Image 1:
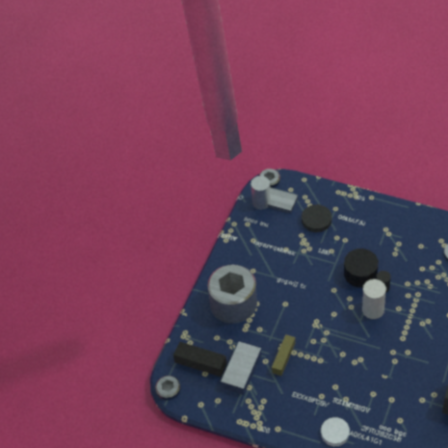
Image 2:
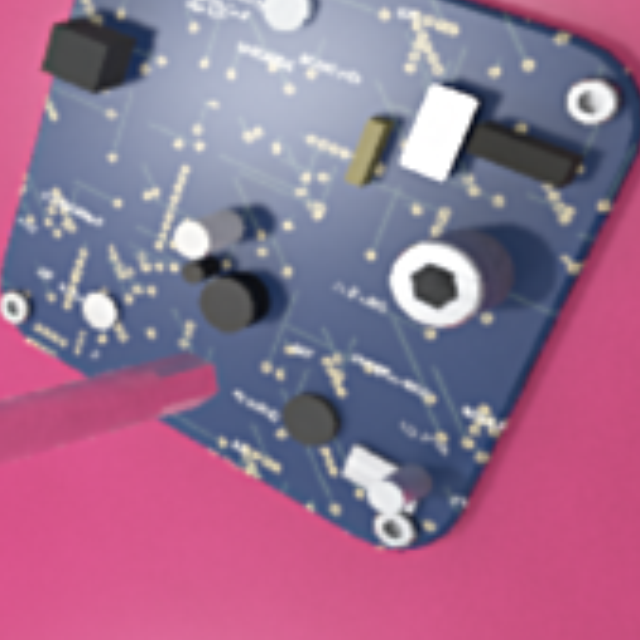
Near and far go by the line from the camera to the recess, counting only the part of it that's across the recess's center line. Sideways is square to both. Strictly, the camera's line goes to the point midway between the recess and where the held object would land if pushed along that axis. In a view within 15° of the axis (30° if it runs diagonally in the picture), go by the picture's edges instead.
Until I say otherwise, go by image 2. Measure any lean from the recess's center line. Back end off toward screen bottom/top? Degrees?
Toward screen top, 5°
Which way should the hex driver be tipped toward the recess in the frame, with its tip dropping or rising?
rising
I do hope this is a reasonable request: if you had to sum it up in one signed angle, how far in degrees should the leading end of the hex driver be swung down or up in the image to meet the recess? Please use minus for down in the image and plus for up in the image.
+5°
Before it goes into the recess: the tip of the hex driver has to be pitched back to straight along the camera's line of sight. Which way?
Toward the lens
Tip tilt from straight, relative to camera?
6° away from the camera.
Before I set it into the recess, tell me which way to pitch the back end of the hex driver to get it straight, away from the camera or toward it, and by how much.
Away from the camera by 6°
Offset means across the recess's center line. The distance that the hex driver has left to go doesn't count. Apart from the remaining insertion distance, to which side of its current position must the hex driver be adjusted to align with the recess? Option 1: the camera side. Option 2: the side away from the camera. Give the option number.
1
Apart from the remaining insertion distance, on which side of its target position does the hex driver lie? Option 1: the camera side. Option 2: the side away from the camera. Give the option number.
2
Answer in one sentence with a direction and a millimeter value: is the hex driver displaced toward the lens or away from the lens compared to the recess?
It is displaced 1.3 mm away from the lens.
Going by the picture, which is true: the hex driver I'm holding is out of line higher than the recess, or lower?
higher
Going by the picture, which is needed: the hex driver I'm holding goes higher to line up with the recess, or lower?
lower
